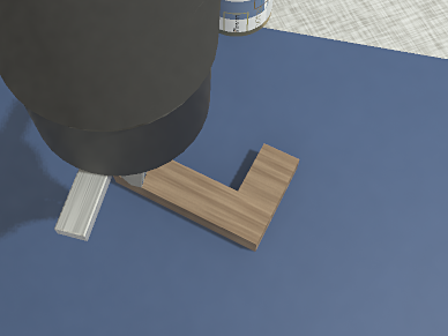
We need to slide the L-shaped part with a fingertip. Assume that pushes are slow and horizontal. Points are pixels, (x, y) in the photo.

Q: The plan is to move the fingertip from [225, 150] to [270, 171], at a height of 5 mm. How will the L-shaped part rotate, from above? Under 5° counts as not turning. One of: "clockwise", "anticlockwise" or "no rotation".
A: clockwise
